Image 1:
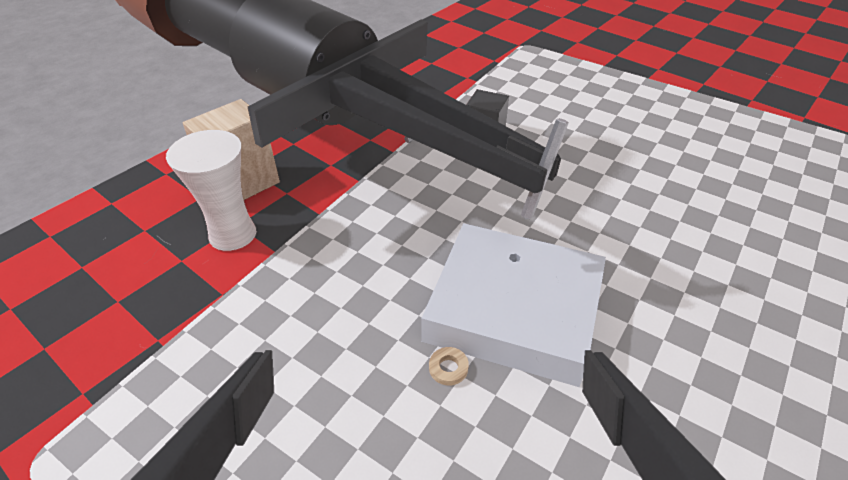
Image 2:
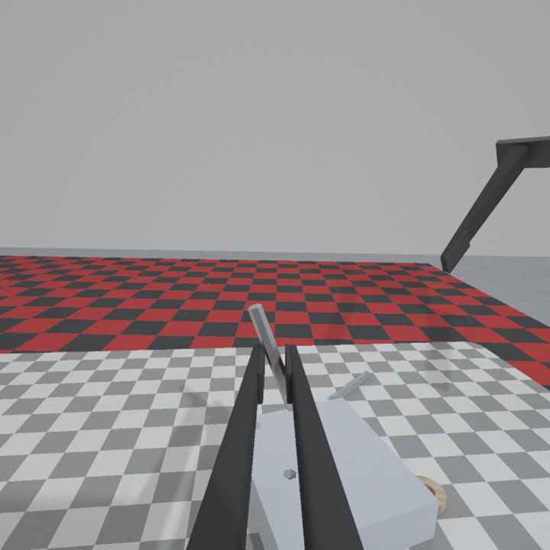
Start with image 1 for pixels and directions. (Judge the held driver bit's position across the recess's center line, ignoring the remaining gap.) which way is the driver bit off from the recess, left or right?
right
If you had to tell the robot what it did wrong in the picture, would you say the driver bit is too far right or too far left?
I'd say it's too far right.
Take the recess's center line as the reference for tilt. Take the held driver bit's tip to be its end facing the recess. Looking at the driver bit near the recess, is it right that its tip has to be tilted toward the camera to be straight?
No
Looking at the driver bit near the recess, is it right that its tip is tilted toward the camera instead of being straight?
Yes
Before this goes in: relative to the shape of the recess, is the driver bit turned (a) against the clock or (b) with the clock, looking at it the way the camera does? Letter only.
b
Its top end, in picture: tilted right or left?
right
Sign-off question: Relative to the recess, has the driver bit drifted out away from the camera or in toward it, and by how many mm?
In toward the camera, 2 mm
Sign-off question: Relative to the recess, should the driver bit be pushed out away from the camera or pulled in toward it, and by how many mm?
Out away from the camera, 2 mm
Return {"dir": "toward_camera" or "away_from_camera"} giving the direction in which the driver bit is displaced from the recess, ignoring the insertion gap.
{"dir": "toward_camera"}
